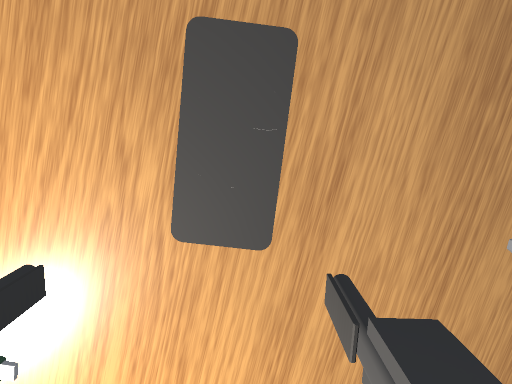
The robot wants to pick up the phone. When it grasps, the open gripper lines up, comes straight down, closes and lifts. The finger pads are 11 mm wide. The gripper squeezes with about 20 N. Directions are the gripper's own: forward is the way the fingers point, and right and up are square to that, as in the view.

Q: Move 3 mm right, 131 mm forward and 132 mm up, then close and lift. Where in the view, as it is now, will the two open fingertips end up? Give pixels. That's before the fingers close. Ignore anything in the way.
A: [157, 11] and [300, 17]

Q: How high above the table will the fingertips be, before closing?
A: 6 mm

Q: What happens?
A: A finger catches its edge, and pushes it aside.

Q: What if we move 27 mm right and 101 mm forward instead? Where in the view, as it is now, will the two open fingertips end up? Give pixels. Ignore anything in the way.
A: [185, 212] and [332, 217]
